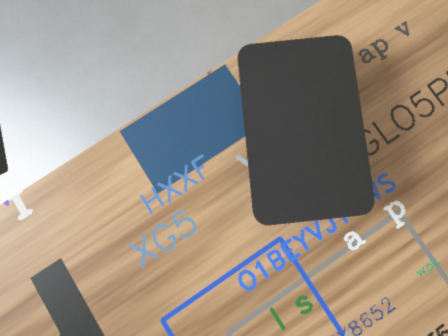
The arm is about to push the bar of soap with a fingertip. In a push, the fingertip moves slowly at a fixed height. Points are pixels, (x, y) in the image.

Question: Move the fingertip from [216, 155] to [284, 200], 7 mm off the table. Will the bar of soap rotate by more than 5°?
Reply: Yes
